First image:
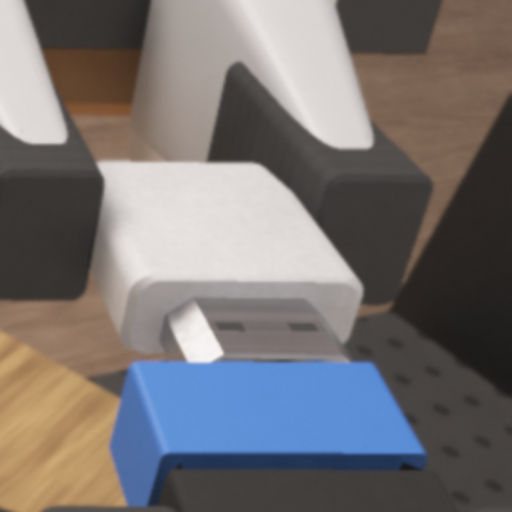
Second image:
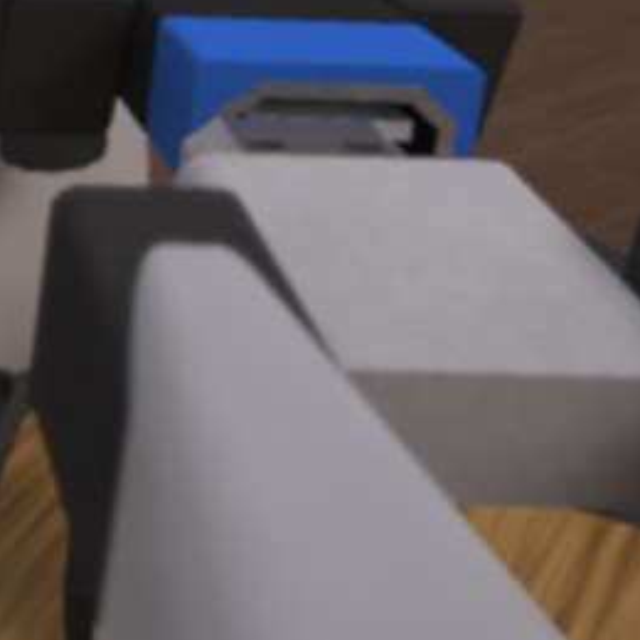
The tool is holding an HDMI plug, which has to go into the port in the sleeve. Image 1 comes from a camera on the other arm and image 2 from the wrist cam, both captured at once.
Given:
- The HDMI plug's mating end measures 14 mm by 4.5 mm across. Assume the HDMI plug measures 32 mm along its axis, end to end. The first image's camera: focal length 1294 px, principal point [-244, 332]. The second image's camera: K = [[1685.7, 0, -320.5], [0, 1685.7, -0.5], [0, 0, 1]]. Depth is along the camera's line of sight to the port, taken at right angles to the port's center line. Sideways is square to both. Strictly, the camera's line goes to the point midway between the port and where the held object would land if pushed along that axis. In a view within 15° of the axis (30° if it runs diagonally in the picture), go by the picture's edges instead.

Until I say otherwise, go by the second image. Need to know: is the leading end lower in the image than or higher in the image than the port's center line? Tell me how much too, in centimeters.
0.02 cm higher
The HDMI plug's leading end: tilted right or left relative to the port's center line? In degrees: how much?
0°
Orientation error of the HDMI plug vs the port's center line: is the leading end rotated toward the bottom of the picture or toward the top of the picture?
Up
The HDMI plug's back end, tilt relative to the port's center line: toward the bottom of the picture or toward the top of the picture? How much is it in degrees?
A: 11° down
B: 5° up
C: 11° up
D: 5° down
D
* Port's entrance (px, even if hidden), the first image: [238, 408]
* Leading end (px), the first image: [277, 378]
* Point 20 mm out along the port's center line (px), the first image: [174, 262]
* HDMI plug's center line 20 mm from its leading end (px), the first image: [205, 254]
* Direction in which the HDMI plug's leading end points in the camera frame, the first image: [0.01, 0.56, -0.83]
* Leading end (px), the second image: [287, 148]
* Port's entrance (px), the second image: [332, 132]
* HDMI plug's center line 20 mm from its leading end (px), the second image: [407, 310]
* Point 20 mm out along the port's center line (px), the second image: [460, 258]
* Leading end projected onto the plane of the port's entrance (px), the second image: [270, 129]
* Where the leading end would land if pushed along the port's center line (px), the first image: [291, 408]
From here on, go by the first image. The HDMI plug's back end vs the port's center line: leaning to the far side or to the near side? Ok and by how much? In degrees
4° to the far side
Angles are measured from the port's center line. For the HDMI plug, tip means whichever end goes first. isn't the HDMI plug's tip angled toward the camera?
yes
